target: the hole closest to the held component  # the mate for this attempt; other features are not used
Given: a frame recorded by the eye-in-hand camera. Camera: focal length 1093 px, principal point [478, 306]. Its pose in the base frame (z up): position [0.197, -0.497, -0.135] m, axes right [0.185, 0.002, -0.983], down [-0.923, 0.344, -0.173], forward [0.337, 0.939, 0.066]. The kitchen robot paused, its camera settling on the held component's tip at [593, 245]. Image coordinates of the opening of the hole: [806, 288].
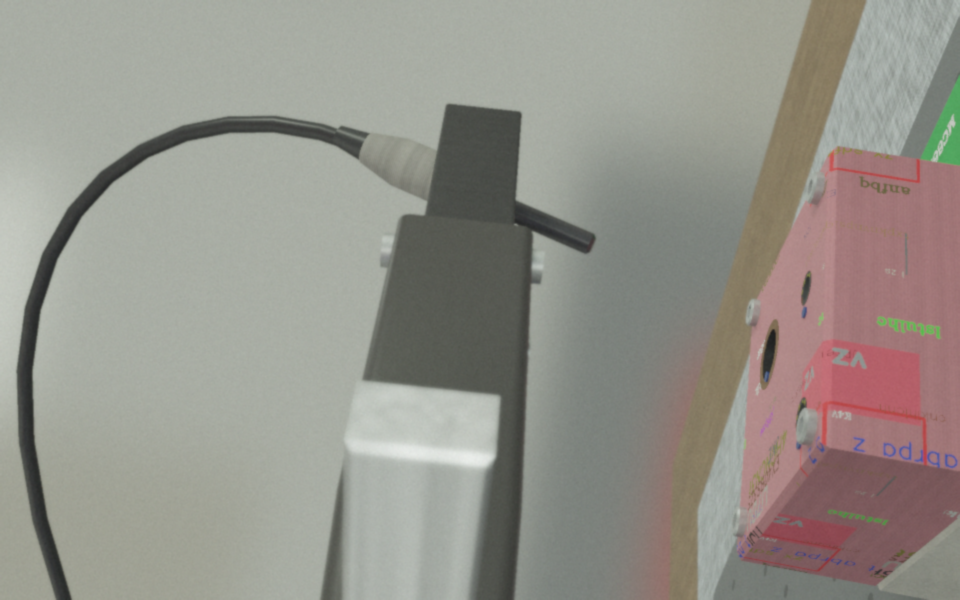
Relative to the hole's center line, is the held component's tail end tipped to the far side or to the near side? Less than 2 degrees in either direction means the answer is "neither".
Far side
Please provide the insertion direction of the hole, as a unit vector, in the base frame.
[0.00, 0.00, -1.00]
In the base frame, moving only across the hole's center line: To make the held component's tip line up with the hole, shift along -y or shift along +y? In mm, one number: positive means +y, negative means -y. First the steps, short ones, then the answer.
Move toward the bottom of the picture ≈ 1.1 mm, along [-0.92, 0.40, 0.00]
Move to the far side ≈ -3.0 mm, along [0.40, 0.92, 0.00]
y: 1.1 × 0.4 + -3.0 × 0.92 = -2.3 mm
=> -2.3
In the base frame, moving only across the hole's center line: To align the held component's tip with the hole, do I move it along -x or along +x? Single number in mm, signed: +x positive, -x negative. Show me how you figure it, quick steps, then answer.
Move toward the bottom of the picture ≈ 1.1 mm, along [-0.92, 0.40, 0.00]
Move to the far side ≈ -3.0 mm, along [0.40, 0.92, 0.00]
x: 1.1 × -0.92 + -3.0 × 0.4 = -2.2 mm
=> -2.2
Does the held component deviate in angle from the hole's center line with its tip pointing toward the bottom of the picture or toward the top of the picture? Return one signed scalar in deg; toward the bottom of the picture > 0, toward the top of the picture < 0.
+14
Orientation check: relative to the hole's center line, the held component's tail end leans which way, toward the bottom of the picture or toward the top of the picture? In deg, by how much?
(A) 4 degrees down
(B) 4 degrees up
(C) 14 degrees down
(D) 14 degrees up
D
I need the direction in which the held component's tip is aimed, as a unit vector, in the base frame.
[-0.26, -0.01, -0.97]
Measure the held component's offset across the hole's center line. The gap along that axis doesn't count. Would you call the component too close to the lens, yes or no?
No
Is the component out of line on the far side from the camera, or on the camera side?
On the far side from the camera, 3.0 mm.
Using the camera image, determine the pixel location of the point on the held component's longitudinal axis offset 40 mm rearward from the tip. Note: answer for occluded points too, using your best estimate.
[392, 158]
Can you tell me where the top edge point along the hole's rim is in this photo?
[808, 276]
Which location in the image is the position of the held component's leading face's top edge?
[596, 238]
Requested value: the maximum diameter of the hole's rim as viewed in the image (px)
25 px
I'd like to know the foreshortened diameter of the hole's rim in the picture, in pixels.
6 px
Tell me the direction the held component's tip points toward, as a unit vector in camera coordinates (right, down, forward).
[0.90, 0.40, -0.16]
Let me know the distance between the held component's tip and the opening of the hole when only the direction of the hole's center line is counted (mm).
37.2 mm
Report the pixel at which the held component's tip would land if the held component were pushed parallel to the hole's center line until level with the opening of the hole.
[803, 281]
